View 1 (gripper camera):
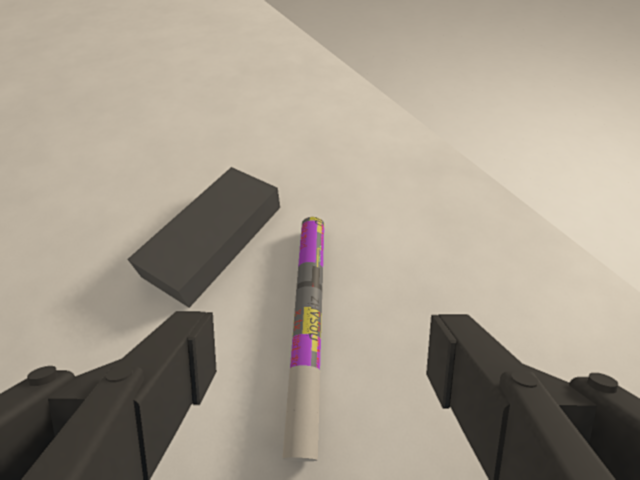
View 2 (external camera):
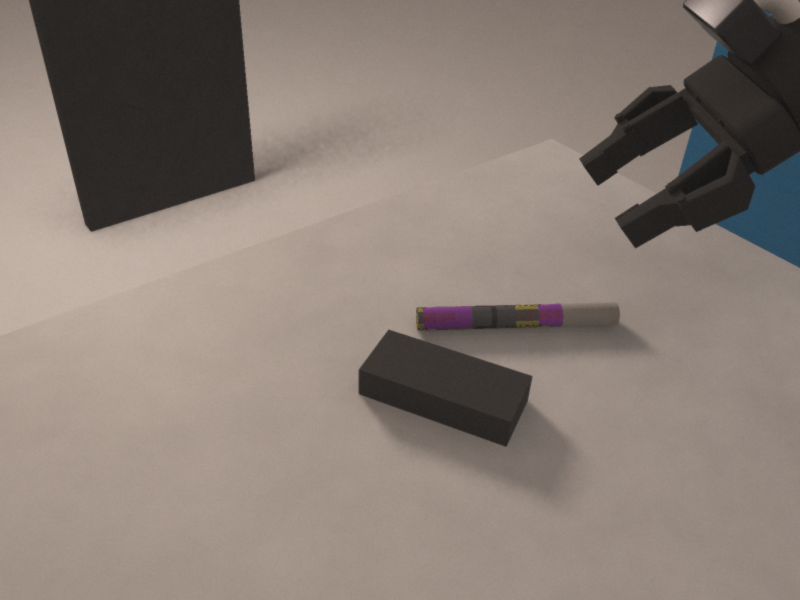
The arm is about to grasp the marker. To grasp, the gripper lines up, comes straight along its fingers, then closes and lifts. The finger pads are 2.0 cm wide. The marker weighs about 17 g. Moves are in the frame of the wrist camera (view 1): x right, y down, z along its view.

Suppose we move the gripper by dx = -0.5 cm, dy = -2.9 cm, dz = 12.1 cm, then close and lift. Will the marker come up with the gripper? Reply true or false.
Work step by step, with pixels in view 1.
Open fingertips: (262, 242) and (362, 243)
Their height above the table: 1.5 cm
Way in: clear.
The fingers overlap it by 1.3 cm from their tips.
Width at the pads: 1.5 cm
Once gripped, the pads press on it about 5° from head-on.
Weight: about 17 g
Center of mass: (307, 318)
The pads can hold that.
Answer: true

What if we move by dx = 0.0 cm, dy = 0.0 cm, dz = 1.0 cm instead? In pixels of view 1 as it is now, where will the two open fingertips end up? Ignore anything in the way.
(224, 333) and (418, 335)
